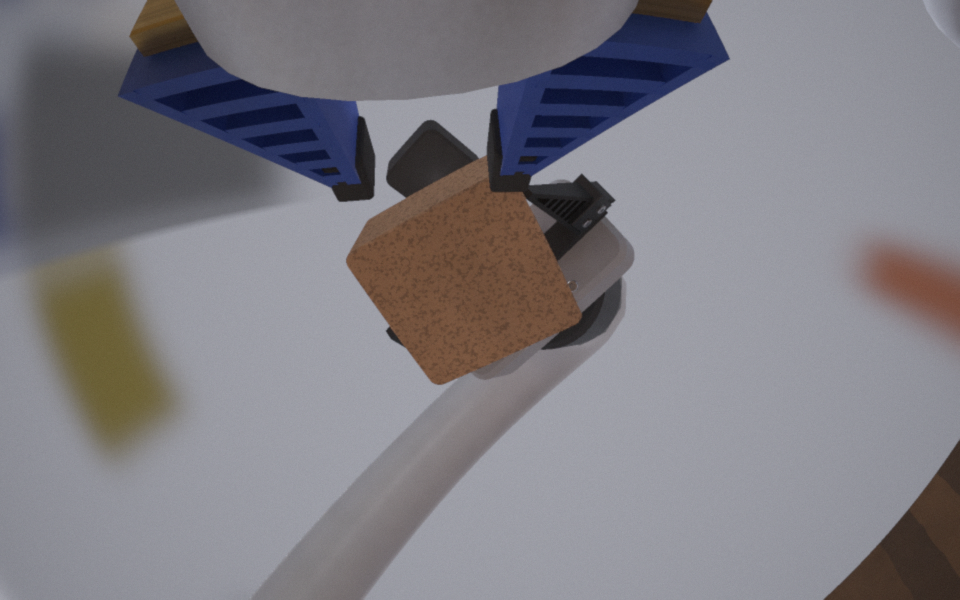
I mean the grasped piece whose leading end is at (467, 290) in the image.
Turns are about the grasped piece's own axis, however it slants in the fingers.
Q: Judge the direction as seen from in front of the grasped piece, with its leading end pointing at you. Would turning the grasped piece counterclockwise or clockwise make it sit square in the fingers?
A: Counterclockwise
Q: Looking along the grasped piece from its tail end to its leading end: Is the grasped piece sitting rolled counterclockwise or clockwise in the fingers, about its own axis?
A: Counterclockwise
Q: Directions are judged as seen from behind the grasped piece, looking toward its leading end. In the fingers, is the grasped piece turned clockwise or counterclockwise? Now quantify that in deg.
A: 19 degrees counterclockwise
